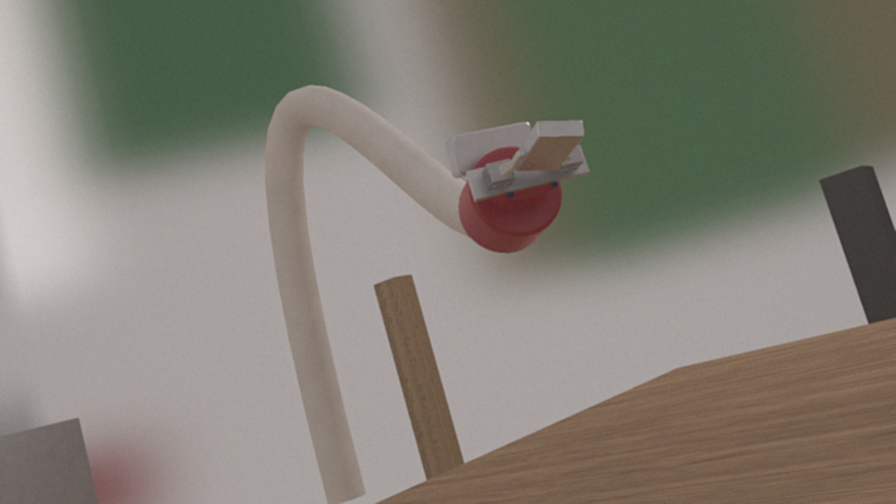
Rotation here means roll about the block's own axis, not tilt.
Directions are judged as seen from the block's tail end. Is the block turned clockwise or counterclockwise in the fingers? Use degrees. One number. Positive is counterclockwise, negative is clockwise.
12
